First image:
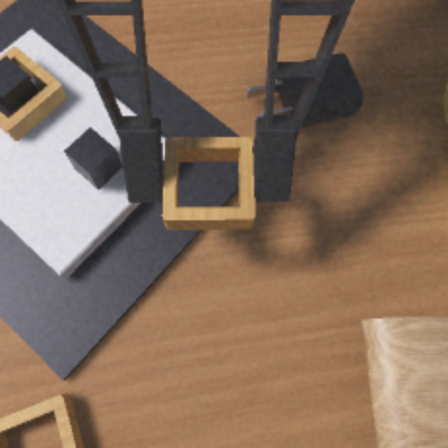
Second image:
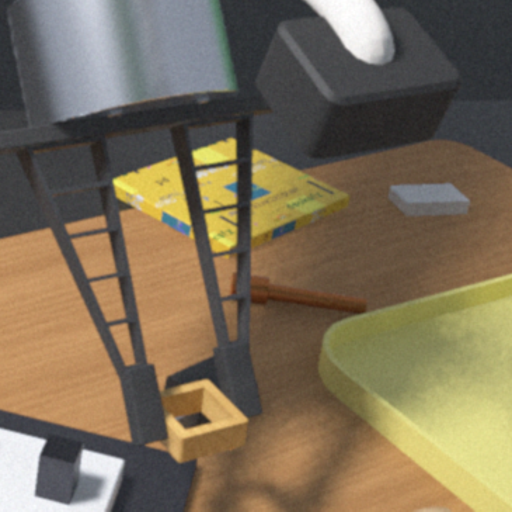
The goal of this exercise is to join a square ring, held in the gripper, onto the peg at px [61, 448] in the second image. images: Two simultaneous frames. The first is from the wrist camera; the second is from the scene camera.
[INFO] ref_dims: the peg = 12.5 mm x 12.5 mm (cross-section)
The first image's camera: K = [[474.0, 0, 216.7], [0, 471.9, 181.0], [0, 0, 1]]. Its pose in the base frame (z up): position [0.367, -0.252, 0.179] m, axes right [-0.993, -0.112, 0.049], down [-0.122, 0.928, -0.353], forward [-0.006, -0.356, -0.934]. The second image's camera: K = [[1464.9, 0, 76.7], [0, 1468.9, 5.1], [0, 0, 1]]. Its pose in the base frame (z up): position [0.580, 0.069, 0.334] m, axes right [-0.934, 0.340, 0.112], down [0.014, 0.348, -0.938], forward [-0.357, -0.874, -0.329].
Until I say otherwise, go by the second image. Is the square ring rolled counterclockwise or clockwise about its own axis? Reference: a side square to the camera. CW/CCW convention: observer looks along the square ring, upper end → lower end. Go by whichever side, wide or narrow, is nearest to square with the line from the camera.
counterclockwise
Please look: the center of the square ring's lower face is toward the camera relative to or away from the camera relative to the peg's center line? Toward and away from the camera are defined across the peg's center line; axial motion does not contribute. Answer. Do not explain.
away
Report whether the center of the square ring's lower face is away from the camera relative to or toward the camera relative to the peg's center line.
away
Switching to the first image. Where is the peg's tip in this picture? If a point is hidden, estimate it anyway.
(89, 149)
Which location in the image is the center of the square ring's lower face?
(208, 189)
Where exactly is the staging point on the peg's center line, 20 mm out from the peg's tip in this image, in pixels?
(76, 122)
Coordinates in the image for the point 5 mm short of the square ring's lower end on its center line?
(208, 183)
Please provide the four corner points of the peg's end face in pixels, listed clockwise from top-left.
(63, 150), (90, 126), (116, 148), (89, 173)
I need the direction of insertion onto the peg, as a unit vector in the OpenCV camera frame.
[-0.05, 0.35, 0.93]
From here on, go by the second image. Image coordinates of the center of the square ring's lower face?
(192, 432)
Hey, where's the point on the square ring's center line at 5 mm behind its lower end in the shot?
(193, 419)
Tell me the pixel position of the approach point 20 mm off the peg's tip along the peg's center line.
(68, 398)
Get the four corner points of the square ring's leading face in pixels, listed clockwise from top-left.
(139, 419), (205, 403), (246, 445), (179, 464)
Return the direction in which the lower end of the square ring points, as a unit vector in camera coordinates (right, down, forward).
[-0.06, 0.95, 0.32]
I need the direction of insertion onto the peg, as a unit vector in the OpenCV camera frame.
[-0.11, 0.94, 0.33]
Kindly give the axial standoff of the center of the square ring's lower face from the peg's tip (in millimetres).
9.4 mm
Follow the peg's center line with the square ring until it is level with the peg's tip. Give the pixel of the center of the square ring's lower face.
(188, 455)
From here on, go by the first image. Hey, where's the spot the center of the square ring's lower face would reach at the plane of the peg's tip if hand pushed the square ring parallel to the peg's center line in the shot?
(208, 198)
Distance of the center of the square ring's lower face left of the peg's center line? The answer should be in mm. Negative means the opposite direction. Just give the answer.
-34.3
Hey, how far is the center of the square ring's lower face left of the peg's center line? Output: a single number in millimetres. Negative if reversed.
-34.3
